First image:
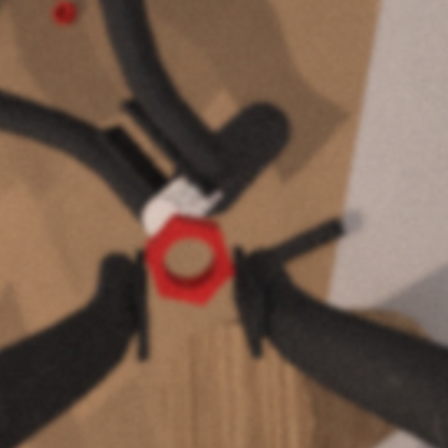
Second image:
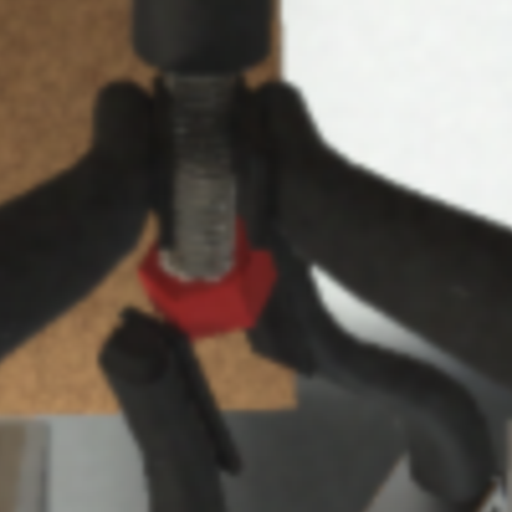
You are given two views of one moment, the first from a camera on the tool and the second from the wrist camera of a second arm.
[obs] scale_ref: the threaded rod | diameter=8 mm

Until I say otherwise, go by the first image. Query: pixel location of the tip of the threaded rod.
(163, 221)
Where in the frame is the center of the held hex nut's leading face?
(187, 252)
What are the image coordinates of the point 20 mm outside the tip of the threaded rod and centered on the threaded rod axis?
(118, 262)
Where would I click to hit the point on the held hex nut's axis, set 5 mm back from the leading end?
(189, 260)
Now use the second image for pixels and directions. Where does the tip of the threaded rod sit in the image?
(197, 261)
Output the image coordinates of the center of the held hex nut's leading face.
(197, 250)
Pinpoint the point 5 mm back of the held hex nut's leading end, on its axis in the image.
(210, 281)
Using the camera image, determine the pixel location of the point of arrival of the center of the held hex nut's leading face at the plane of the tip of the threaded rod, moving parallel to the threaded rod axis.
(198, 230)
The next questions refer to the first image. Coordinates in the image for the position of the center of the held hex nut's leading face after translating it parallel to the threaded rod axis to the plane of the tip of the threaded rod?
(192, 247)
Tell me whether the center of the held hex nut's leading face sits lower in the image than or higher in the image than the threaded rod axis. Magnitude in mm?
lower, 4.0 mm
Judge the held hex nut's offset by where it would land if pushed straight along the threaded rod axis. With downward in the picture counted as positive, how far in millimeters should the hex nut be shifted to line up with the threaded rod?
-4.0 mm
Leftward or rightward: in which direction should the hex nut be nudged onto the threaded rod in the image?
Leftward
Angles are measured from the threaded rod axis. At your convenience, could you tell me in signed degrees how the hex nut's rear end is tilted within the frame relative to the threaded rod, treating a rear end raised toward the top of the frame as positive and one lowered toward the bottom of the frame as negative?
+5°
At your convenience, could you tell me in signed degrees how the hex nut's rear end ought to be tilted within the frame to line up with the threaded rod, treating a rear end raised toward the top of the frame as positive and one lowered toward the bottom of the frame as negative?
-5°
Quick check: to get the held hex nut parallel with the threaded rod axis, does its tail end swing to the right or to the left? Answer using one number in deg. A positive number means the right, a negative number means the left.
-21
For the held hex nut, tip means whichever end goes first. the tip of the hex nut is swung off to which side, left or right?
left
